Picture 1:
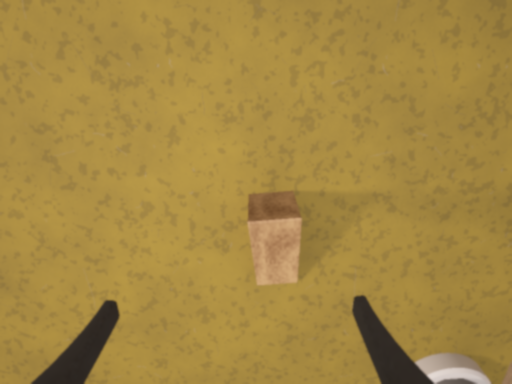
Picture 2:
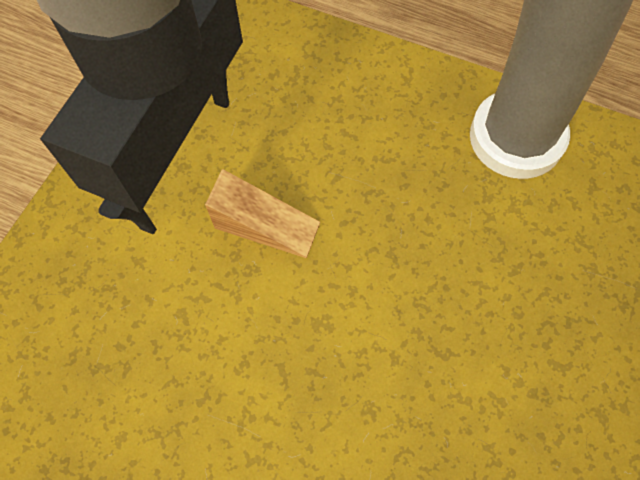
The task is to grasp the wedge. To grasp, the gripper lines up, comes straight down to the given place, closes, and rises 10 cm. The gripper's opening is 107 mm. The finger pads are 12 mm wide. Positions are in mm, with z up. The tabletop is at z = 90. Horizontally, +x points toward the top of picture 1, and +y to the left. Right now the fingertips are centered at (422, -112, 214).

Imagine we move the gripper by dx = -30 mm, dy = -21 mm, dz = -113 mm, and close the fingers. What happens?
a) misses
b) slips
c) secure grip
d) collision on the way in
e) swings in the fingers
c
